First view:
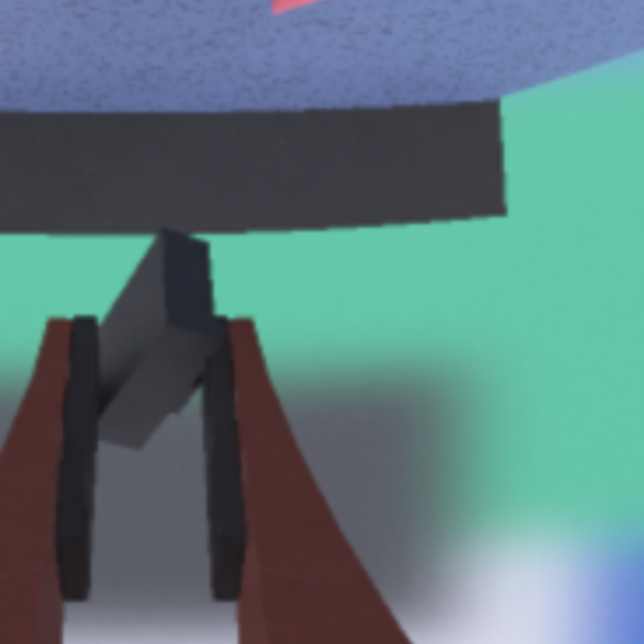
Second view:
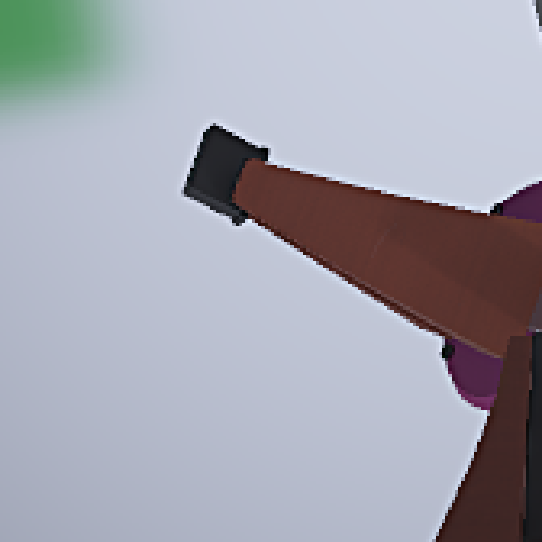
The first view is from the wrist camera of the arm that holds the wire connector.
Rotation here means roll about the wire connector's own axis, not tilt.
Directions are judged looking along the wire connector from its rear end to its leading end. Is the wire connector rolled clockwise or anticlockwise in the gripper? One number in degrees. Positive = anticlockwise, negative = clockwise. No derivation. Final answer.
-24
